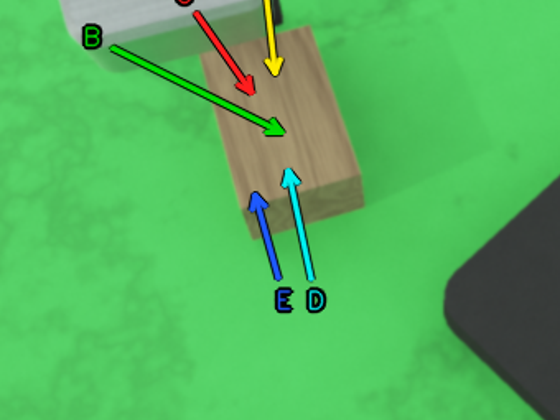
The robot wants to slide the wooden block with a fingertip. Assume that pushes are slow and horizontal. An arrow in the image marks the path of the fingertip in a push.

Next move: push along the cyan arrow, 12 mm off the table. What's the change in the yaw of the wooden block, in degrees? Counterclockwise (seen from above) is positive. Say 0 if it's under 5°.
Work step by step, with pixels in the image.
The push goes from (311, 278) to (288, 171).
In the image, it goes mostly up.
The center of mass is at (281, 130).
The push's line passes through the center of mass.
Pushing up, through the center of mass, slides it with almost no turn.
Answer: 0
